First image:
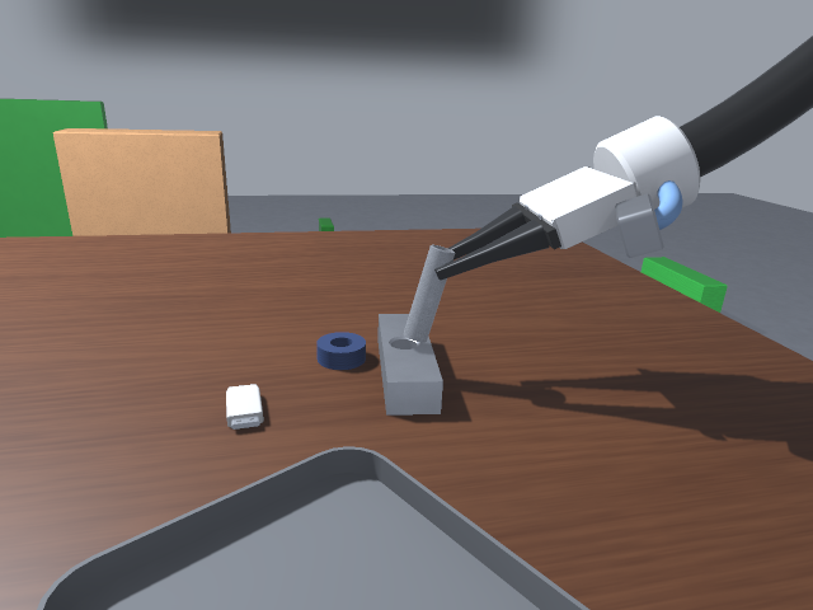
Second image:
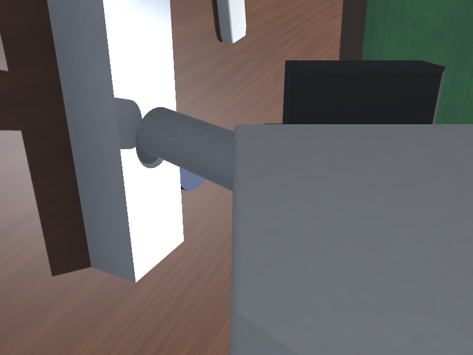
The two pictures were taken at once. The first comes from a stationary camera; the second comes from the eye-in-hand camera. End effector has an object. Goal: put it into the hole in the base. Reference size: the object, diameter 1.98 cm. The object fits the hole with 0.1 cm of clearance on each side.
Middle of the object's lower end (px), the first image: (415, 337)
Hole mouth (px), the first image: (404, 342)
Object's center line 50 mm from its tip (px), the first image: (433, 278)
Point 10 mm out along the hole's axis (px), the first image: (404, 331)
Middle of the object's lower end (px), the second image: (158, 130)
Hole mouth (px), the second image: (154, 140)
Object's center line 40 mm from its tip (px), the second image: (230, 159)
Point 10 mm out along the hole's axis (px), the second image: (173, 143)
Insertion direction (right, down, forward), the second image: [-0.90, -0.17, 0.41]
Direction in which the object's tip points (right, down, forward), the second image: [-0.75, -0.32, 0.57]
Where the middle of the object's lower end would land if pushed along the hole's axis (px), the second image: (141, 128)
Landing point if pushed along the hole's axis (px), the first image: (414, 346)
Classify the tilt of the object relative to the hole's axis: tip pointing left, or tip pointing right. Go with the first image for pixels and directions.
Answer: Left
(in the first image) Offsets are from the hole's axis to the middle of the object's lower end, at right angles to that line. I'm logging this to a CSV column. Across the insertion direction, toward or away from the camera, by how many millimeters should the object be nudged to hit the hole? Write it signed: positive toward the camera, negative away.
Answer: -6
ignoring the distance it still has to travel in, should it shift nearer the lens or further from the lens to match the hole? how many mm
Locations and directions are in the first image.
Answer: further from the lens, 6 mm
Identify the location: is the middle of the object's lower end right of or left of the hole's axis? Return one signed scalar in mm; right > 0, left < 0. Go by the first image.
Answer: 9
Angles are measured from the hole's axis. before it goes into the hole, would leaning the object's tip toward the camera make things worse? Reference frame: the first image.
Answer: yes
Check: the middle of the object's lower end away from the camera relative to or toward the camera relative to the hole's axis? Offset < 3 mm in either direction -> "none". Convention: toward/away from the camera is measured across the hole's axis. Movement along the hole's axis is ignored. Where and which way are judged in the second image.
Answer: Toward
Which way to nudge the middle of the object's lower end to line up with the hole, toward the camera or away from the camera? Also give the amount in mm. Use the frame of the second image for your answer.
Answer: Away, 10 mm
